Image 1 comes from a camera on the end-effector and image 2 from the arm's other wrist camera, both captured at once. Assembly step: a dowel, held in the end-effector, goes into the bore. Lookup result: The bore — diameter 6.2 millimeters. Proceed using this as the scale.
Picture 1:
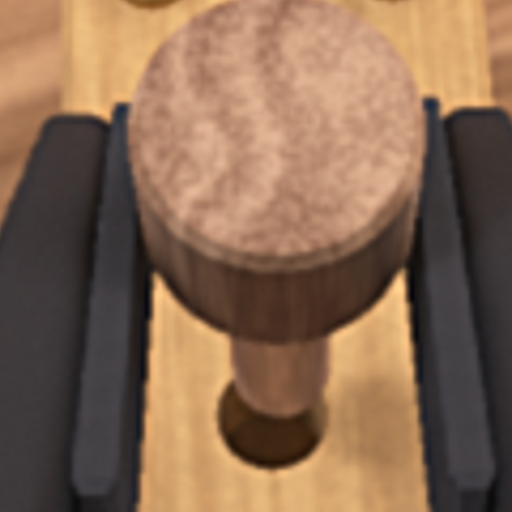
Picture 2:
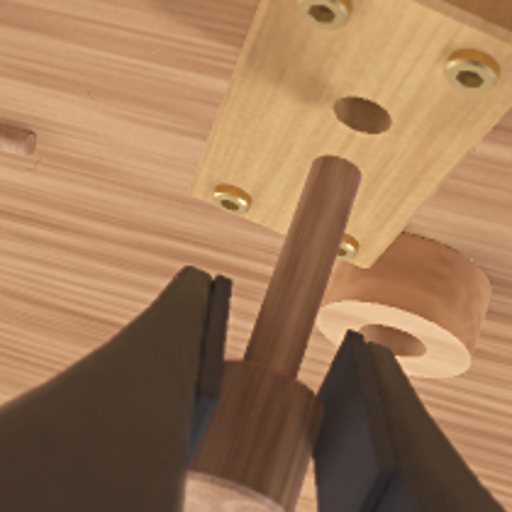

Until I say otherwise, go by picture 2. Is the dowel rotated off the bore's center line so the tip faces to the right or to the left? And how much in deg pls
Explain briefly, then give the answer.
Tip at [336, 171]
30 mm back along its center line: [243, 444]
If it were straight, that would be at [235, 448]
The difference has a component of 6.4 px to the right
At about 11.32 px/mm, that's 6.4 / 11.32 = 0.6 mm
Its back end leans asin(0.6 / 30) = 1° that way, so its tip points to the left
Answer: 1° left
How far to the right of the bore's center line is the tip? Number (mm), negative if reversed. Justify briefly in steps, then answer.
Tip at [336, 171], bore at [362, 115]
Gap along the axis ≈ 7.0 mm
Pushed straight in, it lands at [357, 115]
Its miss has a component of 4.9 px to the left
Scale that way ≈ 9.85 px/mm
Offset = 4.9 / 9.85 = 0.5 mm
Answer: -0.5
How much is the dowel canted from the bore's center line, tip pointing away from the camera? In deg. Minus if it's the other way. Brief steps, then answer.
Tip at [336, 171]
30 mm back along its center line: [243, 444]
If it were straight, that would be at [235, 448]
The difference has a component of 6.2 px nearer to the camera
At about 2.94 px/mm, that's 6.2 / 2.94 = 2.1 mm
Its back end leans asin(2.1 / 30) = 4° that way, so its tip points further from the camera
Answer: 4
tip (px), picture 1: [280, 367]
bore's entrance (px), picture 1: [272, 415]
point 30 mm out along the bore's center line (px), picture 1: [272, 199]
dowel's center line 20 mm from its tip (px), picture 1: [278, 248]
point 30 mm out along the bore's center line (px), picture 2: [266, 379]
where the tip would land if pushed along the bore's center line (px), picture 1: [280, 410]
